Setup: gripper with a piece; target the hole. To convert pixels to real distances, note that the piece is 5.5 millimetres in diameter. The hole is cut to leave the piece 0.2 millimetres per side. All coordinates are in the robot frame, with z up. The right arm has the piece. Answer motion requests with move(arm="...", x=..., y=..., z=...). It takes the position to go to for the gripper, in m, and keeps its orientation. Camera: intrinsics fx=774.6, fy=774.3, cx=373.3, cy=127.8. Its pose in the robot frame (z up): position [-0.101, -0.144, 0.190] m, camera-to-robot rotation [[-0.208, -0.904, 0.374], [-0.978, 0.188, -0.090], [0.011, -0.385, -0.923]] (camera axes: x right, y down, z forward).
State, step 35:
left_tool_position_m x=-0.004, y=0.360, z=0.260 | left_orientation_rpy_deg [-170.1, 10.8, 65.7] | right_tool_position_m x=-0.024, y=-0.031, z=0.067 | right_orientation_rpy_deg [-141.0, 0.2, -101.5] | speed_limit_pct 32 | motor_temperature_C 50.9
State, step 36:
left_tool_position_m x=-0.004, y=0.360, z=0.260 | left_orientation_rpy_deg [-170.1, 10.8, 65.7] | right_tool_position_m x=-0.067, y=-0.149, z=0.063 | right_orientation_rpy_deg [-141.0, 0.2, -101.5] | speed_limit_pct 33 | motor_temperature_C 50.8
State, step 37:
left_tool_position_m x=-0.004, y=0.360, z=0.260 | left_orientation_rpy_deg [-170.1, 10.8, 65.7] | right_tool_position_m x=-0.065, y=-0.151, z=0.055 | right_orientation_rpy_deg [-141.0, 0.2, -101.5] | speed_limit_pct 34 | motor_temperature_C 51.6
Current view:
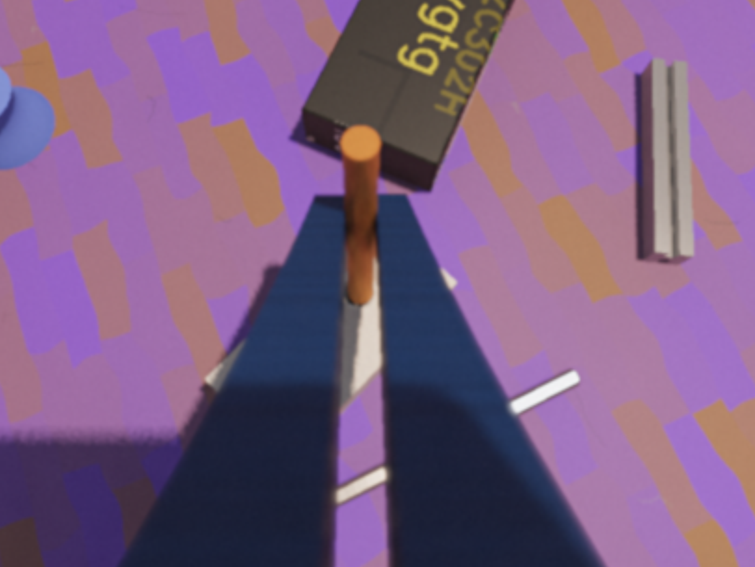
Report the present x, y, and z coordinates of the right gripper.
x=-0.065, y=-0.151, z=0.055
